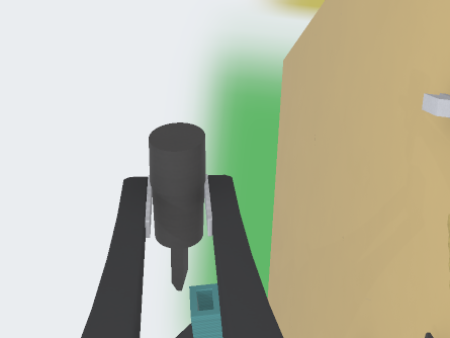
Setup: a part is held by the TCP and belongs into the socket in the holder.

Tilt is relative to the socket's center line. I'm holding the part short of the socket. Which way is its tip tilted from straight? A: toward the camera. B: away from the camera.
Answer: A

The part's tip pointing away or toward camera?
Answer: toward

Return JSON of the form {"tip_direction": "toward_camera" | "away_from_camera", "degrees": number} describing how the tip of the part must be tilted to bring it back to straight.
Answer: {"tip_direction": "away_from_camera", "degrees": 2}

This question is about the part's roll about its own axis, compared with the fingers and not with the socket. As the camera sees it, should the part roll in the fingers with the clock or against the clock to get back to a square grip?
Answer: against the clock

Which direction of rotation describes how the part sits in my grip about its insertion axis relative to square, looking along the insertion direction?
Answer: Clockwise

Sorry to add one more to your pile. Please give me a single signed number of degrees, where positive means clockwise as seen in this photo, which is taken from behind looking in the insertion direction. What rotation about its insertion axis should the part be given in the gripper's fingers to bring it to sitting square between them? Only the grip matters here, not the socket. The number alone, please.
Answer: -12

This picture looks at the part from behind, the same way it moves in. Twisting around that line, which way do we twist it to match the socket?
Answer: Counterclockwise.

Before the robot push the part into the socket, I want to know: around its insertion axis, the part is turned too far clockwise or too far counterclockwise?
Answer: Too far clockwise

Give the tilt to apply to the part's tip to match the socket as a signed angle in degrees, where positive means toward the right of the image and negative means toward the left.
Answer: +6°

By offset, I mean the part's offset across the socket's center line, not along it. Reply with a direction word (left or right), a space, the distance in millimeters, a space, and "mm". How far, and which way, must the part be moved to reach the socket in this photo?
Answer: right 6.5 mm

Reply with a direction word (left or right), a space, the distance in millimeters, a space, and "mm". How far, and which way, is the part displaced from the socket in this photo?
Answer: left 6.5 mm

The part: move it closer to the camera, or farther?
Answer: Closer
